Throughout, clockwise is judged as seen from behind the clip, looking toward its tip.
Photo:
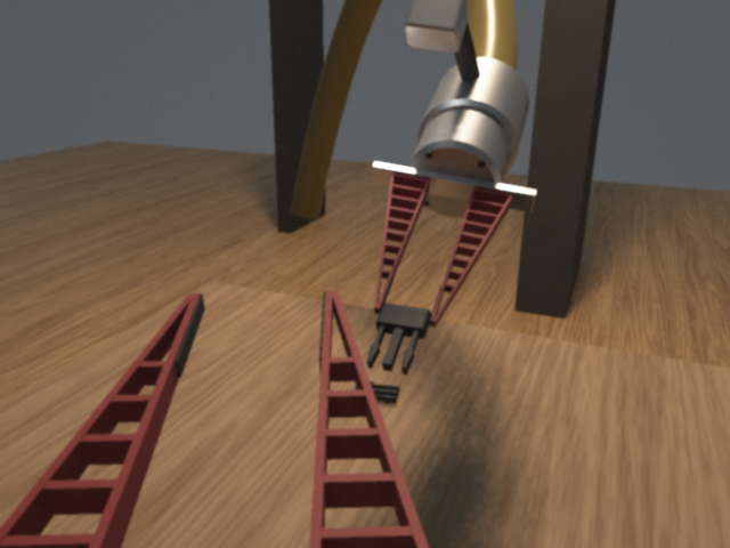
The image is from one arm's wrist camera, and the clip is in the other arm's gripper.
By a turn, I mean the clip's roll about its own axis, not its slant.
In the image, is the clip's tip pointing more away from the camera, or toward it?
toward

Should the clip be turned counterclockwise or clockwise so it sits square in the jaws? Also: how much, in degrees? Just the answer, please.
counterclockwise, 7°

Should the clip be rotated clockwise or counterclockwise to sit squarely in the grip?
counterclockwise
